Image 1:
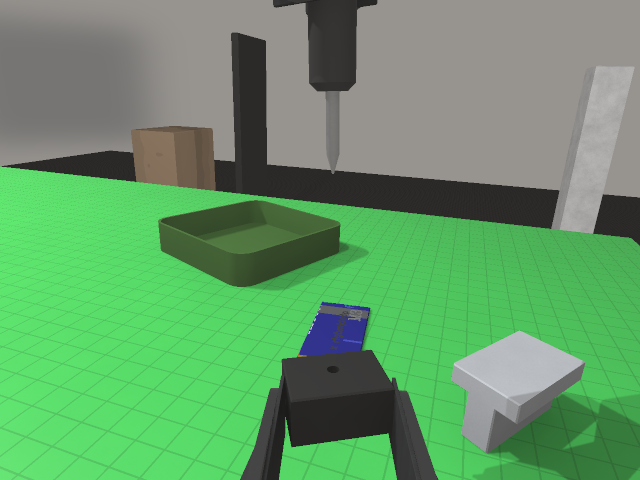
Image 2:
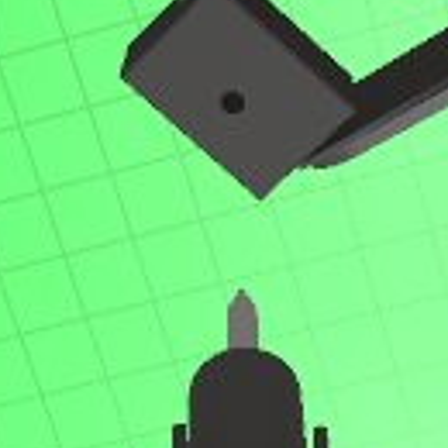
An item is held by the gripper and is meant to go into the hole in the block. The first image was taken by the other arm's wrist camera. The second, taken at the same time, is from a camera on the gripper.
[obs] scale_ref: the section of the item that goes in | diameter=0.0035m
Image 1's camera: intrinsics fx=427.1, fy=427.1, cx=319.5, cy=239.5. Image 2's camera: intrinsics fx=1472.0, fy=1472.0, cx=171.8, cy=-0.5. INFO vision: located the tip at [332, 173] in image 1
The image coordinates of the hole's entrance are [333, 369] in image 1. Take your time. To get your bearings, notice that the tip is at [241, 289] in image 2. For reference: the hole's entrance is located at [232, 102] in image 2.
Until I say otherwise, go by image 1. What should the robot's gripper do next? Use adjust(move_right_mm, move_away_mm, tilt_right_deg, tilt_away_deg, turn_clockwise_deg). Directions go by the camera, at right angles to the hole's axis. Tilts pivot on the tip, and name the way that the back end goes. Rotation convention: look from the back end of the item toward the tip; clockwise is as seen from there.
adjust(1.3, 2.7, 1, 2, 0)
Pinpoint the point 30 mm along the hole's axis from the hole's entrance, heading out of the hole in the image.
[335, 282]
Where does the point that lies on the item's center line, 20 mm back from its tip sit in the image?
[332, 95]
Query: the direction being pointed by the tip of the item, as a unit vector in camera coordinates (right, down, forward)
[0.01, 0.95, 0.32]
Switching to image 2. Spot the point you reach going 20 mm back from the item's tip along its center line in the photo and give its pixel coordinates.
[244, 380]
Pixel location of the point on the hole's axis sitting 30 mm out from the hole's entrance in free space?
[226, 180]
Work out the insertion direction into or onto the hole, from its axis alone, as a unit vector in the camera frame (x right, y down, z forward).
[0.07, -0.30, 0.95]
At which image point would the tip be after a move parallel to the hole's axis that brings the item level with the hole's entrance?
[251, 100]
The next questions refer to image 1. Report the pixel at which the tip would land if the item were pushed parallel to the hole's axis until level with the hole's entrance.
[329, 374]
